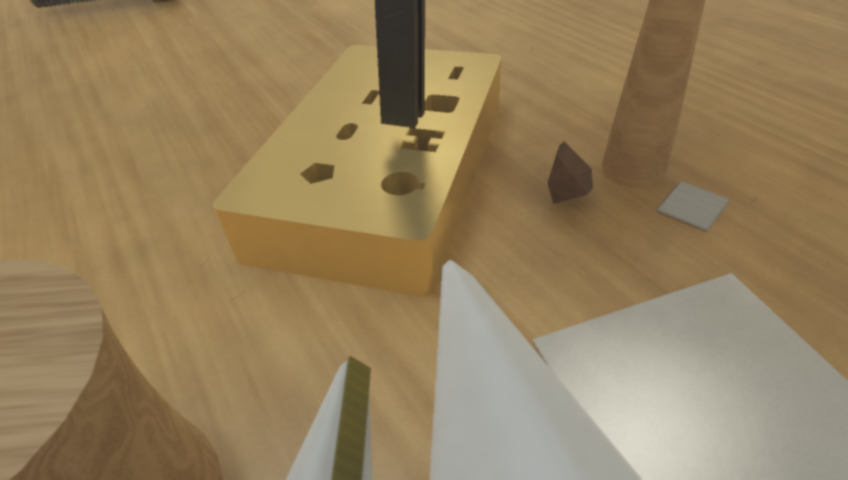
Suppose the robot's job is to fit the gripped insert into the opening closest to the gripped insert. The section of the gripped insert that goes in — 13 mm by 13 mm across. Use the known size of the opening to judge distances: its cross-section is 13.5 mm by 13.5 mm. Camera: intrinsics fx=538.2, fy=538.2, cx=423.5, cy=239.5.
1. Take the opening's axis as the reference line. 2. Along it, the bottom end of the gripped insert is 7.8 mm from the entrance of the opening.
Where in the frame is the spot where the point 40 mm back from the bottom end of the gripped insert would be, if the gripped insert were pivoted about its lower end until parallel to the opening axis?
(392, 7)

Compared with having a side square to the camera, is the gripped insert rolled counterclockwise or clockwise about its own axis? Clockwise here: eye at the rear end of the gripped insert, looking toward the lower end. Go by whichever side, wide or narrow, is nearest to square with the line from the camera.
clockwise

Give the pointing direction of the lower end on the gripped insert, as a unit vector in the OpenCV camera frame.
[0.00, 0.79, 0.62]

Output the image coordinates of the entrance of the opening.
(422, 139)

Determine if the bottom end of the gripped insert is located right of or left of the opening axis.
left

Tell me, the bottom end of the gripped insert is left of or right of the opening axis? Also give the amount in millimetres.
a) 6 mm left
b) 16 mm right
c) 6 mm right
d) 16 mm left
a

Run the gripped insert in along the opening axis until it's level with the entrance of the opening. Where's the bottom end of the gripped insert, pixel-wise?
(404, 136)

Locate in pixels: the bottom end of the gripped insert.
(403, 118)

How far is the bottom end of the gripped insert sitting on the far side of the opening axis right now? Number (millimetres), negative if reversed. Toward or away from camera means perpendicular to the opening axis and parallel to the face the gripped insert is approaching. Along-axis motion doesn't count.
3

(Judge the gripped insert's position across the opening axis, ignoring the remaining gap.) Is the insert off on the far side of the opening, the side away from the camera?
Yes

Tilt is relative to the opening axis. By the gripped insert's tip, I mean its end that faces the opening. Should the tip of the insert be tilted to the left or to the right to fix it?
The tip should be tilted to the right.

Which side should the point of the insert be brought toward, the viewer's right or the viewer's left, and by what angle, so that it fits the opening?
The viewer's right, 4°

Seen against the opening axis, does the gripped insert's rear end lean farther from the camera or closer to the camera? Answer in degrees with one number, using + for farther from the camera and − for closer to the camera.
5

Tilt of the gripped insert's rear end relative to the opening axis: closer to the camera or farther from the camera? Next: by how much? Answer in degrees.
farther, 5 degrees
